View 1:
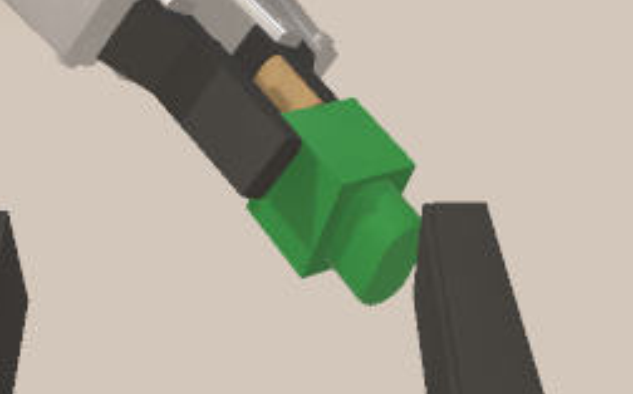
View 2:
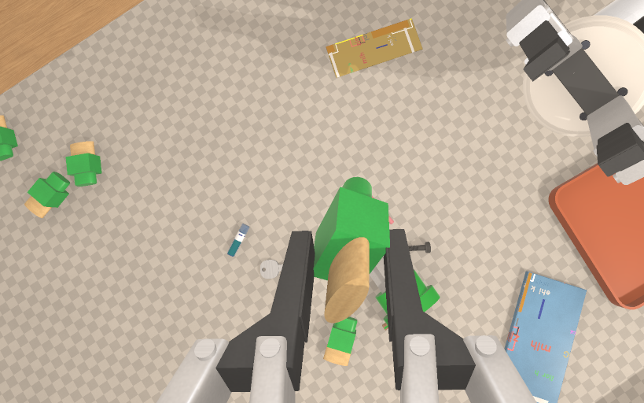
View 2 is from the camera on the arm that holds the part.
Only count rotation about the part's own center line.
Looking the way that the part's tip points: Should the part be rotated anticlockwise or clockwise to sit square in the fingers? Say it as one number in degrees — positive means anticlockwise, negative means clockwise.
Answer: 25

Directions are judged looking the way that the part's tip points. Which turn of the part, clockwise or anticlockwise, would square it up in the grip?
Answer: anticlockwise

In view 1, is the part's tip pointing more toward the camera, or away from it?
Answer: toward

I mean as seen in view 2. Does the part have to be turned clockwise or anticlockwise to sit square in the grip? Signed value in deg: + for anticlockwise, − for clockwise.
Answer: 25
